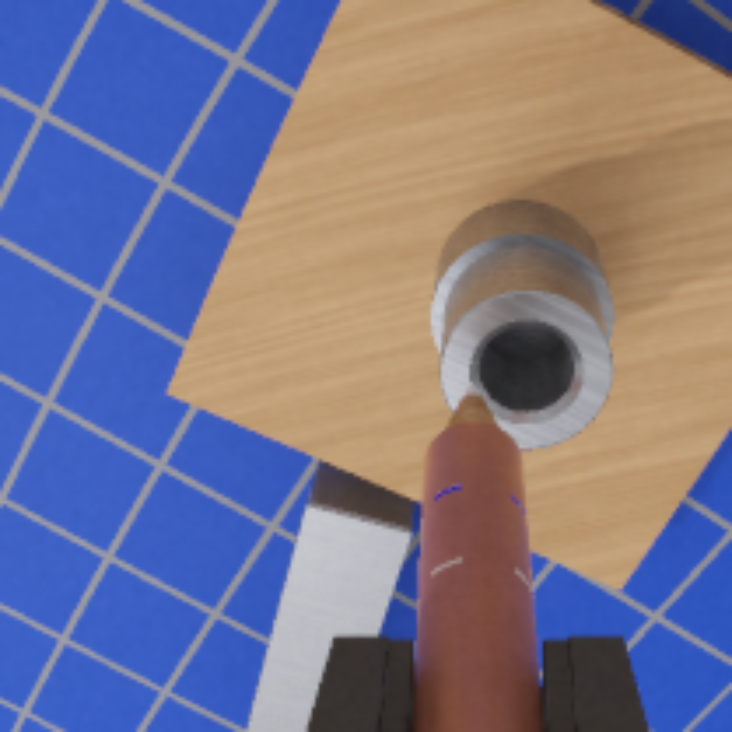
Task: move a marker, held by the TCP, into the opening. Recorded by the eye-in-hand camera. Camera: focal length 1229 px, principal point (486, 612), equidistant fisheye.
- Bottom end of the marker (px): (471, 388)
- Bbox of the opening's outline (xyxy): [478, 329, 574, 416]
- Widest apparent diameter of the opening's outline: 96 px
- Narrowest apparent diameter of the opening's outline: 87 px
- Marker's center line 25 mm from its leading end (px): (473, 479)
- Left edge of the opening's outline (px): (478, 374)
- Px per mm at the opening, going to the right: 6.8
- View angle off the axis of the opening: 24°
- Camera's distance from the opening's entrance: 18.2 cm
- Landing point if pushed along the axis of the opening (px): (472, 378)
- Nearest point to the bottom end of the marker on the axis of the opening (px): (527, 382)
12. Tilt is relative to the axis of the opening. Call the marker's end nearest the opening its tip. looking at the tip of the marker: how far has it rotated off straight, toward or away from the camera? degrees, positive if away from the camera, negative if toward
-4°
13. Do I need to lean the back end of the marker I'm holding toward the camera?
Yes.
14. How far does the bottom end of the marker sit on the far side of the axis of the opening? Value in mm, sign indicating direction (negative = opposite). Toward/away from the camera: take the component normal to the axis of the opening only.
0.7
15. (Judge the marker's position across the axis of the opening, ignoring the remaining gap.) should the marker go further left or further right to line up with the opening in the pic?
further right
